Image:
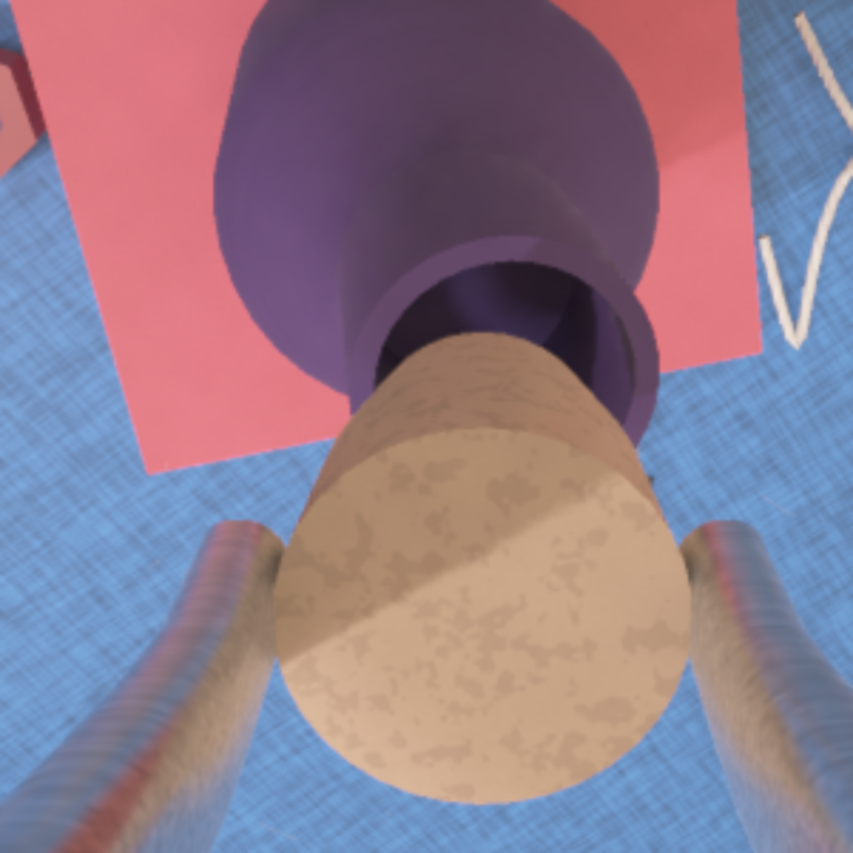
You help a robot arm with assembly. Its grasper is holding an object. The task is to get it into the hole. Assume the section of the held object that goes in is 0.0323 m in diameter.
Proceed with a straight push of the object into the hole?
No. Swing the object's tail end 6 degrees to the right and 7 degrees further from the camera, pivoting on its leading end. Move the object 0.47 cm to the right and 0.23 cm further from the camera. Then push it straight in.
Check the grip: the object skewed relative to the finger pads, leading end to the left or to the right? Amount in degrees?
0 degrees
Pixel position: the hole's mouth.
(506, 386)
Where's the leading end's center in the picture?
(482, 443)
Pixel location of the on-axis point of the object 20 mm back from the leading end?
(482, 520)
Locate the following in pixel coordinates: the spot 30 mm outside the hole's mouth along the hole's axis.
(550, 507)
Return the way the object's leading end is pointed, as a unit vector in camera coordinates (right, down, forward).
[0.00, -0.29, 0.96]
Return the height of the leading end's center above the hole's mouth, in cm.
1.65
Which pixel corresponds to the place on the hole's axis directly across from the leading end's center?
(528, 447)
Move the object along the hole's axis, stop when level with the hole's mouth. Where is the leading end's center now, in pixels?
(464, 382)
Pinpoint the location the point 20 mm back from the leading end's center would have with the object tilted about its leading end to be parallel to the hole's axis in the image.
(509, 536)
